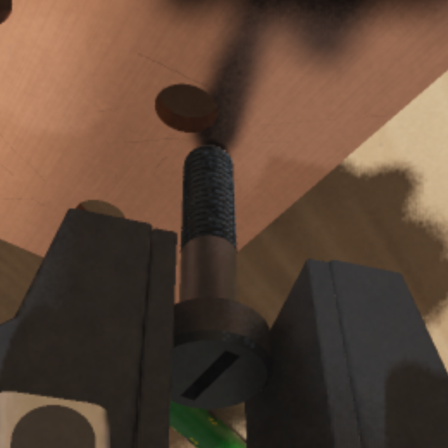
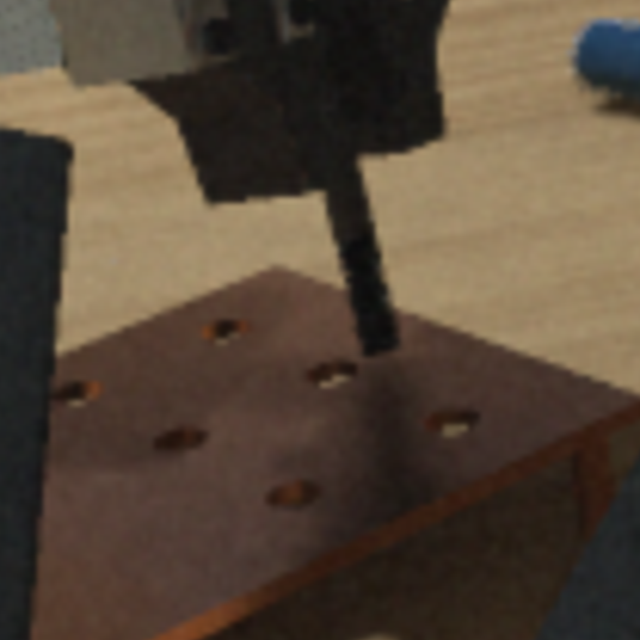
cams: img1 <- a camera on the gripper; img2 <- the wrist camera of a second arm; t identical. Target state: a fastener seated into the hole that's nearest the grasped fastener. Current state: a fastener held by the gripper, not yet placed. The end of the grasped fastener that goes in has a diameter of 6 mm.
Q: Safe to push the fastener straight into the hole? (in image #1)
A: Not yet. Swing the fastener's tail end 6° left and 10° away from the camera, pivoting on its tip. Shift the fastener 4 mm left and 6 mm towards the camera. Then push it straight in.
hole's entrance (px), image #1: [185, 109]
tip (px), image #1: [208, 164]
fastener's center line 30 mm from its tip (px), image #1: [209, 369]
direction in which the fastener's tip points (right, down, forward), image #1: [0.00, -0.70, 0.72]
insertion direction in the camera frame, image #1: [0.13, -0.79, 0.59]
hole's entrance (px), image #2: [332, 372]
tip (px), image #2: [382, 349]
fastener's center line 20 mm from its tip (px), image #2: [347, 204]
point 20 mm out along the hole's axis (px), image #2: [310, 232]
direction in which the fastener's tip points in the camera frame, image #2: [0.23, 0.96, 0.17]
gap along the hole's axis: 2 mm
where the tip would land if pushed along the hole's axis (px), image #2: [384, 364]
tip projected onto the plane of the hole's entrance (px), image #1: [210, 151]
